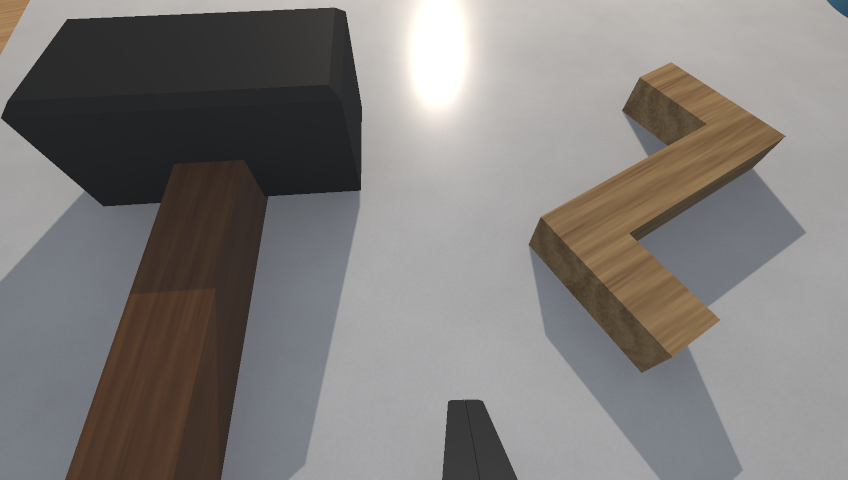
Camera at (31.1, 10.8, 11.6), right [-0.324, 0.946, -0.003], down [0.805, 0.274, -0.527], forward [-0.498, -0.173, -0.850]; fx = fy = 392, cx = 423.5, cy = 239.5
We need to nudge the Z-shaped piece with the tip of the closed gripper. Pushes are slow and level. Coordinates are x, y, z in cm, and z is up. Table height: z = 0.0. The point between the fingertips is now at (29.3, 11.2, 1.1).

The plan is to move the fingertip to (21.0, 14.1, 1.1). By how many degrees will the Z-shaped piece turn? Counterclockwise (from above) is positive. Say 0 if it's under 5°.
-8

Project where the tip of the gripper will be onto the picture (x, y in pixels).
(612, 189)

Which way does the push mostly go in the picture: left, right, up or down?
up

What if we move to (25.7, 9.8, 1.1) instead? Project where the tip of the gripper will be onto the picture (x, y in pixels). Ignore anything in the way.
(452, 271)
